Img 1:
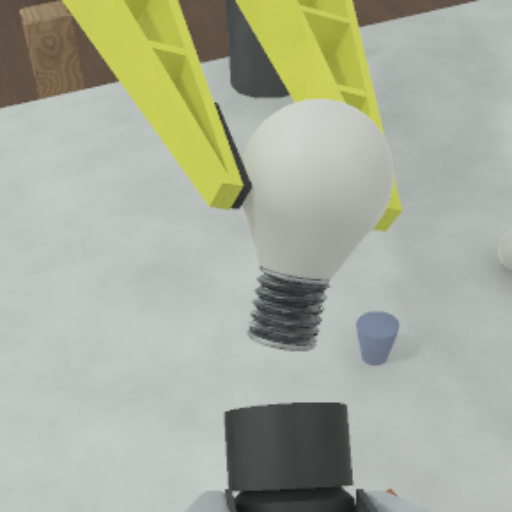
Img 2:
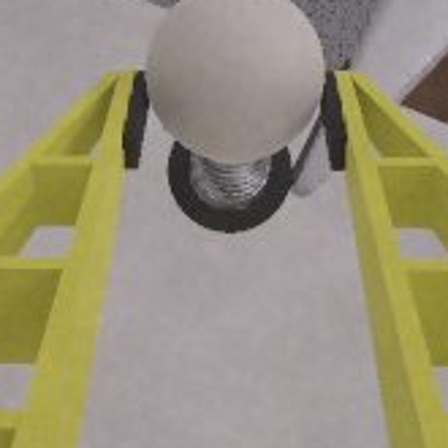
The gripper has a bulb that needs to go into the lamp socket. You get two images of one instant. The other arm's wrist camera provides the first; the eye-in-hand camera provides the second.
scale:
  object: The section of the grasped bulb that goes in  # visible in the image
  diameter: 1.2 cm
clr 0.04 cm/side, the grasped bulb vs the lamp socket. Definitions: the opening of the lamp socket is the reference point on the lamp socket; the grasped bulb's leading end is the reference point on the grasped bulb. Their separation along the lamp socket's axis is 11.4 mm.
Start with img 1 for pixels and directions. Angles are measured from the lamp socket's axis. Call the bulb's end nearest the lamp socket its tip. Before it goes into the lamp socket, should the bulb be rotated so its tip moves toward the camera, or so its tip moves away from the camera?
It should be rotated so its tip moves toward the camera.
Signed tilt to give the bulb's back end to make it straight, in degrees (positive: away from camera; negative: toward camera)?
+25°
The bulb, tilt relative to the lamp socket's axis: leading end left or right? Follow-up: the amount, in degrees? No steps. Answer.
15° left
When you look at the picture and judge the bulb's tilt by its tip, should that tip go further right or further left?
The tip should go further right.
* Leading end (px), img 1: (280, 341)
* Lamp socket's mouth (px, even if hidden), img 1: (284, 409)
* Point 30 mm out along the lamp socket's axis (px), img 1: (272, 233)
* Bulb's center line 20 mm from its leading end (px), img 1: (306, 220)
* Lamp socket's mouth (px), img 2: (229, 170)
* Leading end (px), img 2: (230, 169)
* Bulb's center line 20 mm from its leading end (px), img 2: (233, 97)
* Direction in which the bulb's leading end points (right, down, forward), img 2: [-0.02, 0.55, 0.83]
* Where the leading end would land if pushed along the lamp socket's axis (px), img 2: (229, 169)
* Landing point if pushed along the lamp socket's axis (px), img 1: (285, 409)
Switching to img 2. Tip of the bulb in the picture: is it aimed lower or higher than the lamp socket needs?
lower
